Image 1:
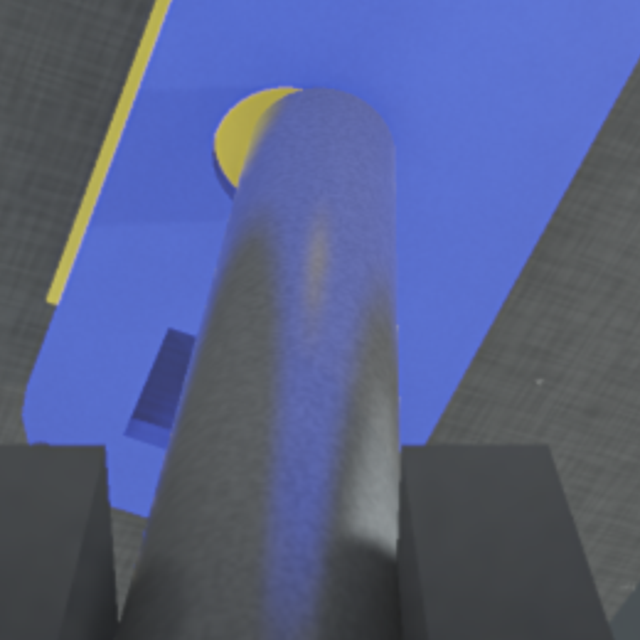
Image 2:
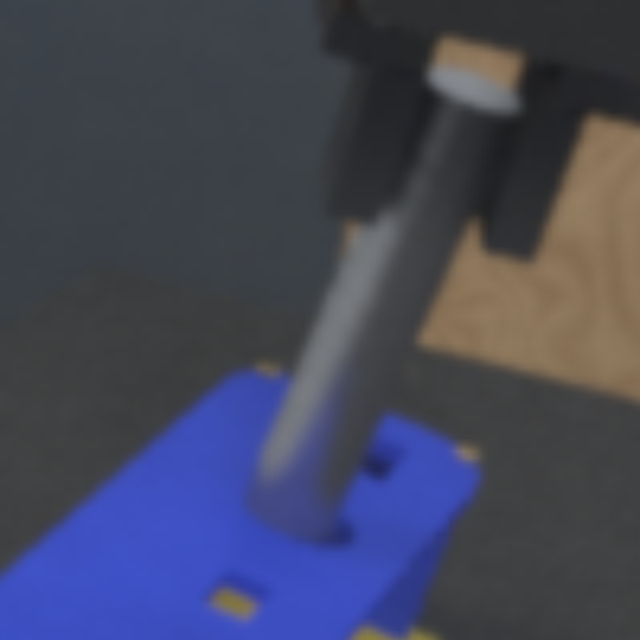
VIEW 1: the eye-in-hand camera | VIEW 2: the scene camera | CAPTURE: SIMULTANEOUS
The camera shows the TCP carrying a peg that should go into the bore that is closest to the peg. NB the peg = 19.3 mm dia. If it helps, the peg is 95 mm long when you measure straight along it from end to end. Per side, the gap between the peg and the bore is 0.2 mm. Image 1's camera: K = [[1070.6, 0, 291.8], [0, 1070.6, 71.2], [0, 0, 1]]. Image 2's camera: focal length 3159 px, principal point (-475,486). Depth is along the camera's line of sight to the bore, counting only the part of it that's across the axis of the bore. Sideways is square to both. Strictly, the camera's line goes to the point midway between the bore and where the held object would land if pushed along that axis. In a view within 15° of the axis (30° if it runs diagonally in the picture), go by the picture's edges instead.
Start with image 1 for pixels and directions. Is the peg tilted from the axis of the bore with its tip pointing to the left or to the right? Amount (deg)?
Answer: Right, 3.5°
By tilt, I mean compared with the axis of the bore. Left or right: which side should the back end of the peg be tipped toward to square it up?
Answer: Right
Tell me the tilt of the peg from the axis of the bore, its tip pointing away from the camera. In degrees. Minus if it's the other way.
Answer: -0.9
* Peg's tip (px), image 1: (321,155)
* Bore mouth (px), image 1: (286,156)
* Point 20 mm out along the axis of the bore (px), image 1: (282,233)
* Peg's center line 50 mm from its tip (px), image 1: (289,410)
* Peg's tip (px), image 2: (287,514)
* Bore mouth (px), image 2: (308,521)
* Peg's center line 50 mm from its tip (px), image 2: (382,298)
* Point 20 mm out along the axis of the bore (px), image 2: (339,436)
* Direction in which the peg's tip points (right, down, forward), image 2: [-0.25, 0.84, 0.47]
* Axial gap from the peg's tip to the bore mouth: 0.8 mm
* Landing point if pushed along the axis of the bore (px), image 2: (286,517)
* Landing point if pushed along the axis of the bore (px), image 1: (321,152)
